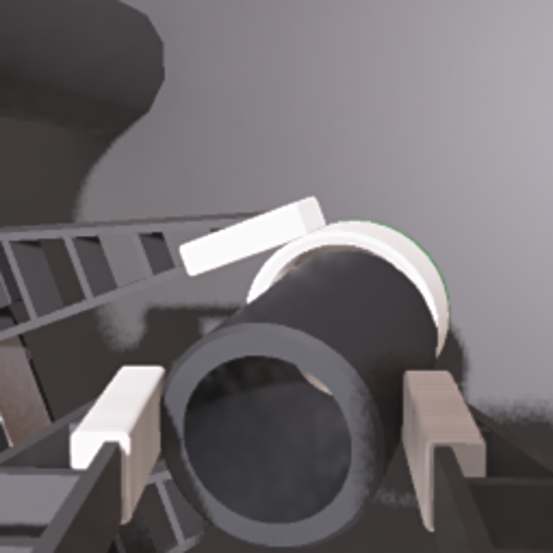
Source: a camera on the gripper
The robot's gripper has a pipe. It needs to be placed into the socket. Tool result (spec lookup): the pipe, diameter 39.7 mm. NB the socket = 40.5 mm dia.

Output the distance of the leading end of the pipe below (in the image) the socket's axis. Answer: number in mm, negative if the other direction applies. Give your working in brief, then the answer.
Tip at (348, 337), socket at (338, 328)
Gap along the axis ≈ 11.7 mm
Pushed straight in, it lands at (359, 325)
Its miss has a component of 4.5 px up in the image
Scale that way ≈ 4.12 px/mm
Offset = 4.5 / 4.12 = 1.1 mm
Final answer: -1.1
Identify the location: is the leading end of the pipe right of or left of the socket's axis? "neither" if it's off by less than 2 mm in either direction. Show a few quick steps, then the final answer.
Tip at (348, 337), socket at (338, 328)
Gap along the axis ≈ 11.7 mm
Pushed straight in, it lands at (359, 325)
Its miss has a component of 20.4 px right
Scale that way ≈ 4.15 px/mm
Offset = 20.4 / 4.15 = 4.9 mm
Final answer: right
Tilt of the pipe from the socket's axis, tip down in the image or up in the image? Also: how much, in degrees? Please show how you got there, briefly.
Tip at (348, 337)
50 mm back along its center line: (285, 415)
If it were straight, that would be at (289, 401)
The difference has a component of 14.7 px down in the image
At about 5.49 px/mm, that's 14.7 / 5.49 = 2.7 mm
Its tail end leans asin(2.7 / 50) = 3° that way, so its tip points up in the image
Final answer: 3 degrees up
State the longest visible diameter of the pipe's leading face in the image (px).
178
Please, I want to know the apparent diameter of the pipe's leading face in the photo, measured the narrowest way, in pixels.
164
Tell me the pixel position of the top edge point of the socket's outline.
(339, 245)
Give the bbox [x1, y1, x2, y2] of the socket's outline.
[258, 245, 424, 410]
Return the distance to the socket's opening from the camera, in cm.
23.1 cm
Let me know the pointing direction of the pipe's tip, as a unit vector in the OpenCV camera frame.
[0.32, -0.17, 0.93]
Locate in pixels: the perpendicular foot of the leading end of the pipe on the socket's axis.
(327, 340)
